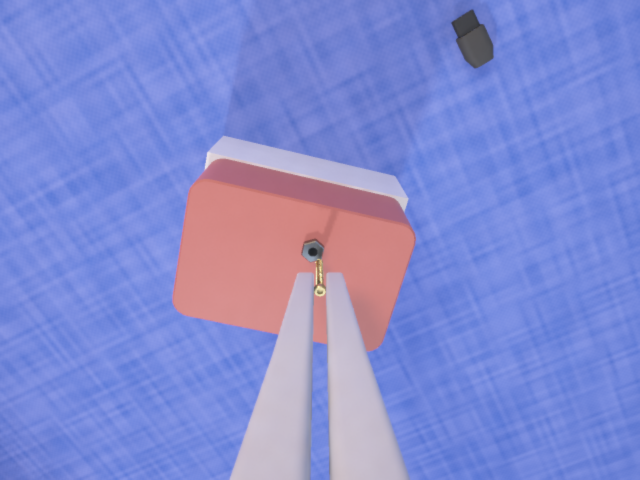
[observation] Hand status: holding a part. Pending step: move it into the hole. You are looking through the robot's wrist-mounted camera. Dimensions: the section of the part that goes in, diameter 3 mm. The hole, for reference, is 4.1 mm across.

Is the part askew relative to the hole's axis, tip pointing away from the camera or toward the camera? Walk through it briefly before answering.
If it were straight, the part would be seen about 24° from end-on
It's seen about 32° from end-on
Its tail end leans 32 - 24 = 8° away from the camera, so its tip points toward the camera
So: Toward
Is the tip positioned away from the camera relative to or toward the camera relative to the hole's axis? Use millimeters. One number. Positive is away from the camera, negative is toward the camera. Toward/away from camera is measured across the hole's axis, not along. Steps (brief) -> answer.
Tip at (319,261), hole at (312,252)
Gap along the axis ≈ 2.1 mm
Pushed straight in, it lands at (319,259)
Its miss has a component of 7.8 px away from the camera
Scale that way ≈ 2.22 px/mm
Offset = 7.8 / 2.22 = 3.5 mm
So: 3.5
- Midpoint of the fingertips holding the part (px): (319,280)
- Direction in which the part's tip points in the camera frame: [-0.01, -0.49, 0.87]
